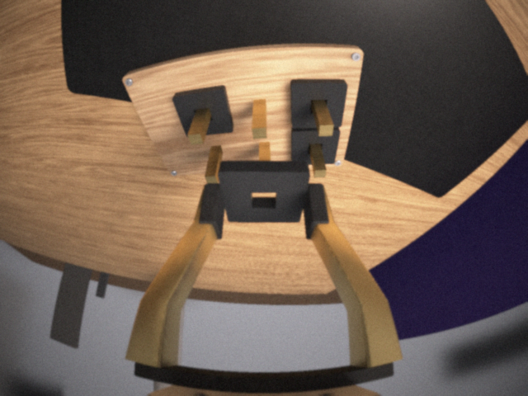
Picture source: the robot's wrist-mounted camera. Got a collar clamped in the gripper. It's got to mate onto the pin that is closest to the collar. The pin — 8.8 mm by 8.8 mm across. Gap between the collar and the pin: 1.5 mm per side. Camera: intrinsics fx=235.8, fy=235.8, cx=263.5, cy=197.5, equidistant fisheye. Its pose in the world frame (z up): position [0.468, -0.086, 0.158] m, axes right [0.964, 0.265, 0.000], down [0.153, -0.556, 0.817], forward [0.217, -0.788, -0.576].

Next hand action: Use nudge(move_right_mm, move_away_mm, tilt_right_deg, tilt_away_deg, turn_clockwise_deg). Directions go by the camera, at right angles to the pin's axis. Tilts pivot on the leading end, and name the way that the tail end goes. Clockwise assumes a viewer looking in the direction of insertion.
nudge(-2.8, 1.9, 1, 3, -5)
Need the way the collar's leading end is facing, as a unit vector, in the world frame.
[0.02, -0.05, -1.00]
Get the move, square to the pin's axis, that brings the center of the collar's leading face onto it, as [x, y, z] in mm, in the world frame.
[-2.2, -2.6, 0.0]
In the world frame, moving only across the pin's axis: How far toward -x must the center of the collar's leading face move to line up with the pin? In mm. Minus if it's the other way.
2.2
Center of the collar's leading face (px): [264, 189]
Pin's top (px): [259, 133]
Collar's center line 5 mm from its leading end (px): [263, 197]
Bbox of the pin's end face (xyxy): [251, 127, 267, 139]
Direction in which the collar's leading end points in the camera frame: [0.01, -0.79, 0.62]
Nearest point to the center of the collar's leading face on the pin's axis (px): [258, 191]
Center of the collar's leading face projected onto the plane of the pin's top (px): [264, 131]
